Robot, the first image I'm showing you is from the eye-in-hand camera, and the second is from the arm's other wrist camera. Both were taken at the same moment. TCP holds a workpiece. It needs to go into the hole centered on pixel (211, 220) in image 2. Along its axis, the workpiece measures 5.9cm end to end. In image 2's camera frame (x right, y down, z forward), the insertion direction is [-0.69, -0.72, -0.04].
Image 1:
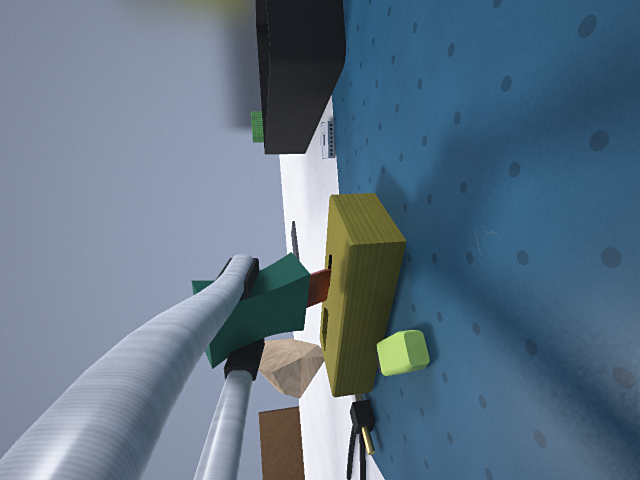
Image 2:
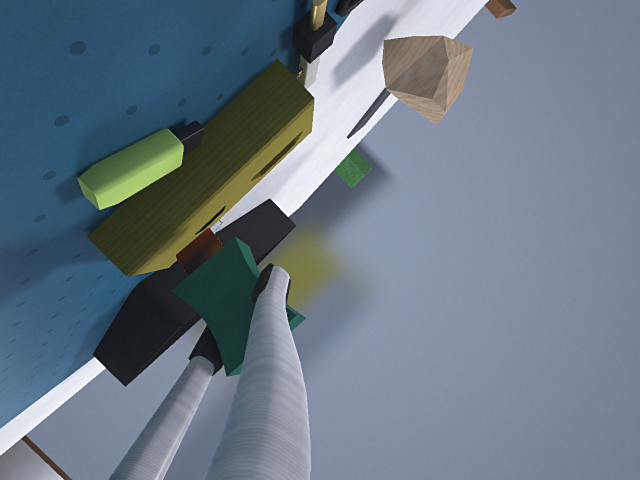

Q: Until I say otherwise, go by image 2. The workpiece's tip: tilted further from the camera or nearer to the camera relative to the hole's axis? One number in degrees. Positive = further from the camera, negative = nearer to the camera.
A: 21

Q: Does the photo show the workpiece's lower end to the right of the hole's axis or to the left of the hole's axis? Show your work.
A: Tip at [194, 242], hole at [211, 220]
Gap along the axis ≈ 6.6 mm
Pushed straight in, it lands at [184, 232]
Its miss has a component of 27.9 px to the left
Scale that way ≈ 2.09 px/mm
Offset = 27.9 / 2.09 = 13.3 mm
Answer: left

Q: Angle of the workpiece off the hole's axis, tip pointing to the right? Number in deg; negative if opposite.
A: 6

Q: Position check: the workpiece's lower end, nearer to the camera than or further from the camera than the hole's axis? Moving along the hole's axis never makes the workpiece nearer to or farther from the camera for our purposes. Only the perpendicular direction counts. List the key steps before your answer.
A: Image 2: tip at [194, 242], hole at [211, 220]
Image 1: tip at [326, 282], hole at [329, 268]
Let g be the gap along the axis, d the offset away from image 2's camera, and s the offset to the right in image 2
s ≈ -13.3 mm
In image 2 it looks 2.4 mm out along the axis: 0.98 g + 0.21 d + 0.01 s = 2.4
In image 1 it looks 6.3 mm across the axis (down is positive): -0.78 d + 0.63 s = 6.3
Solving: g = 6.6 mm, d = -18.8 mm
Answer: nearer
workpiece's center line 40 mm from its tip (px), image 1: [247, 310]
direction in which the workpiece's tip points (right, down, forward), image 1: [0.84, -0.24, 0.49]
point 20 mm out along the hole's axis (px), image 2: [238, 247]
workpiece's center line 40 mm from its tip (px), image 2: [242, 309]
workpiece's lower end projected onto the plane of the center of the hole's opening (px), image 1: [339, 280]

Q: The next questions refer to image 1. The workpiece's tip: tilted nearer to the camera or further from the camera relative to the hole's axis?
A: further

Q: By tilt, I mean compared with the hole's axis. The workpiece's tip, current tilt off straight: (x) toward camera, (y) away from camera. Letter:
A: y
